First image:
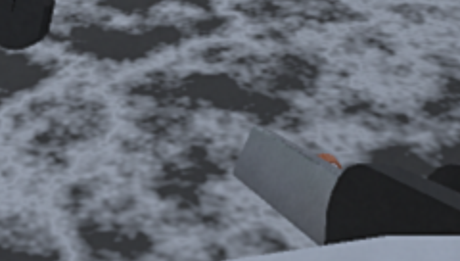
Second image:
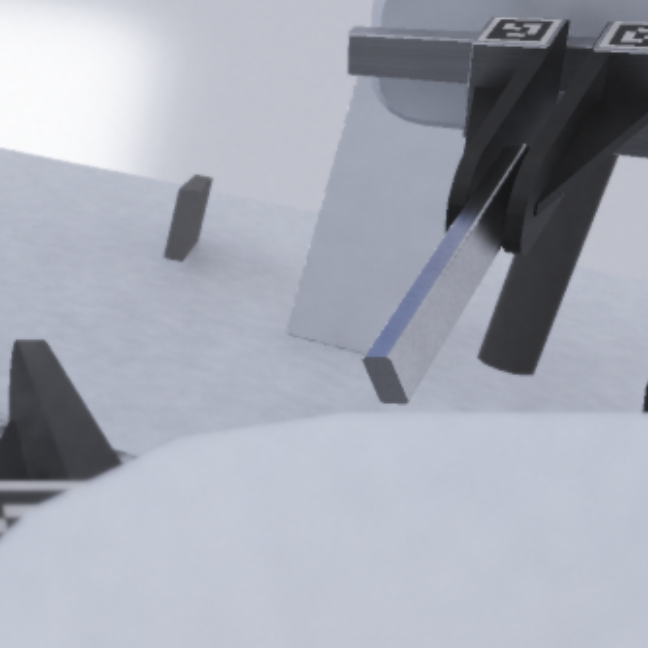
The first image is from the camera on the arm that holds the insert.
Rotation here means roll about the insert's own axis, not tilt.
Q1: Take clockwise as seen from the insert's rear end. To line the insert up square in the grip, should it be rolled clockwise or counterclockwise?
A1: Counterclockwise
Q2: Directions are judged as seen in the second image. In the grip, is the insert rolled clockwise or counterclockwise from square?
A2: Counterclockwise
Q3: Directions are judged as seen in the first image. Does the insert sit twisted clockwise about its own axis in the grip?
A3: Yes
